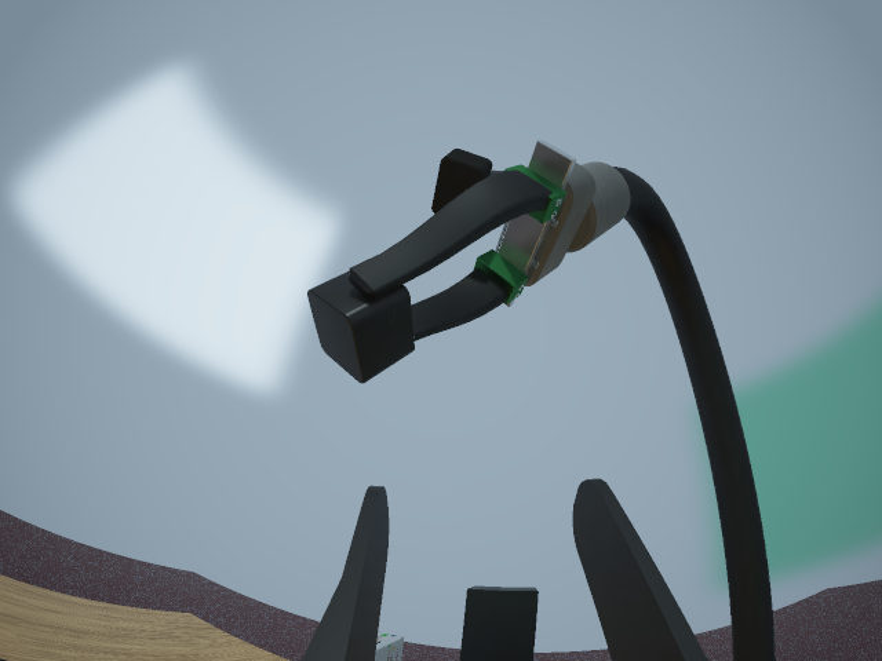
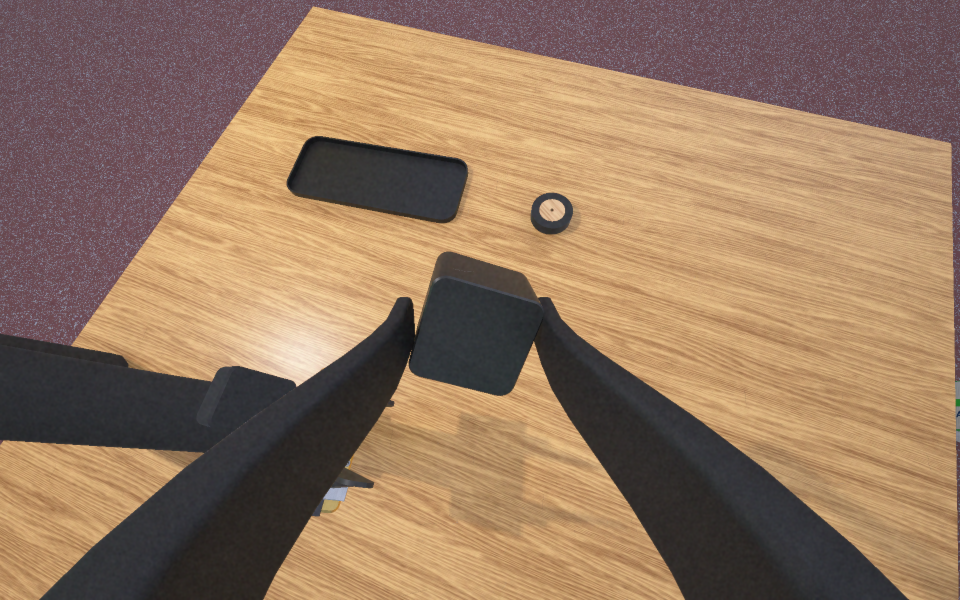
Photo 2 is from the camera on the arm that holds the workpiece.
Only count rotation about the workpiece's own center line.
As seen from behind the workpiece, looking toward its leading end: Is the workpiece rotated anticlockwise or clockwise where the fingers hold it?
clockwise
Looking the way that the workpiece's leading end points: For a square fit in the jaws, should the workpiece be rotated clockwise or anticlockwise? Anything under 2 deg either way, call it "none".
anticlockwise
